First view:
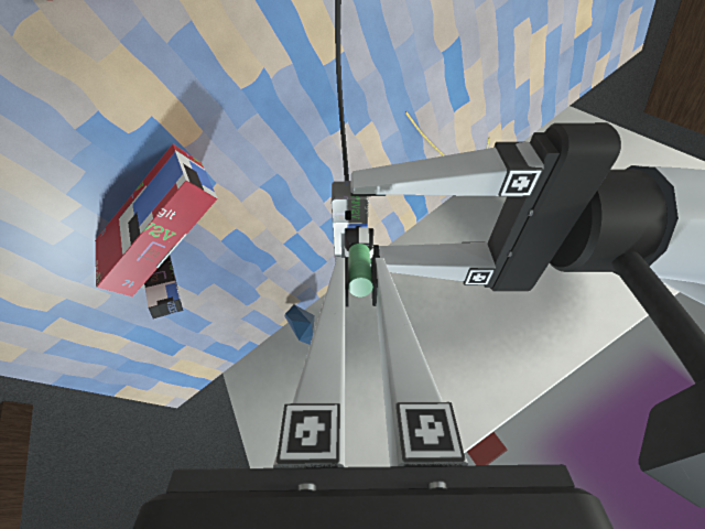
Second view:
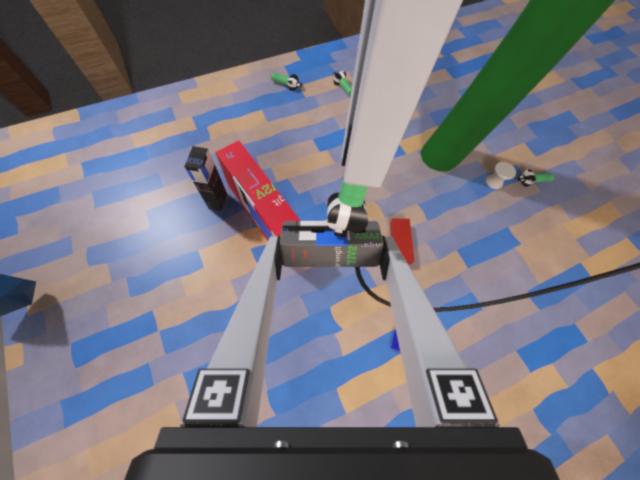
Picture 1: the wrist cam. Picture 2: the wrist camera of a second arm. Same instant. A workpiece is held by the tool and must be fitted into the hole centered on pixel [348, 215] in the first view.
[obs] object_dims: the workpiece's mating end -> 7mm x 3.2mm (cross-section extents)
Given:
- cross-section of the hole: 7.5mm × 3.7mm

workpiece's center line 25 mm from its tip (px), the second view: (352, 194)
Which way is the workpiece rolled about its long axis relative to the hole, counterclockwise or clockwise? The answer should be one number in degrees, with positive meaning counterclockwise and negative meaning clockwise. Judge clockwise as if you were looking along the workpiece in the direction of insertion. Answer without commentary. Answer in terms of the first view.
-1
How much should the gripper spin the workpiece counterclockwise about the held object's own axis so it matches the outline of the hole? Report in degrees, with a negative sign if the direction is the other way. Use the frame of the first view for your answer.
1
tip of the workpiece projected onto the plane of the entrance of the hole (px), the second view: (340, 237)
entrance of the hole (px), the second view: (359, 230)
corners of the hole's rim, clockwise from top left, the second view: (351, 228), (365, 228), (366, 232), (352, 232)
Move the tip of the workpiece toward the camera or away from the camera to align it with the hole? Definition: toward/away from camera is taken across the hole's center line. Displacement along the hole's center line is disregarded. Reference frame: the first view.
toward
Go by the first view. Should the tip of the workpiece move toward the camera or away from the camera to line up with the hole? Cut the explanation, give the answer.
toward
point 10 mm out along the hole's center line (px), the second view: (360, 215)
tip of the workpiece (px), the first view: (358, 230)
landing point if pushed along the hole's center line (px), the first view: (358, 228)
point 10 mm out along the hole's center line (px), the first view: (348, 227)
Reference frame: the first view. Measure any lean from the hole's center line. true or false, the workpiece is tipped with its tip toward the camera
false
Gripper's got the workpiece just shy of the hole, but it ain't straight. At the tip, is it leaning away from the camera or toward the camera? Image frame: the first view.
Away
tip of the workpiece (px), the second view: (340, 234)
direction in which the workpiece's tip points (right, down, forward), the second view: [-0.19, 0.76, 0.63]
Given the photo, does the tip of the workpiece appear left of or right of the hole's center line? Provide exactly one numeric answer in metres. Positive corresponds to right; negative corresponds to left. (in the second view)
-0.010
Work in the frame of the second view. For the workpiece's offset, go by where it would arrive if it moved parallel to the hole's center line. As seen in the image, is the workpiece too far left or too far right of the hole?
Too far left
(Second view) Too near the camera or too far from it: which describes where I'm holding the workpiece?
Too near the camera.
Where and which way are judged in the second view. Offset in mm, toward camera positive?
7 mm
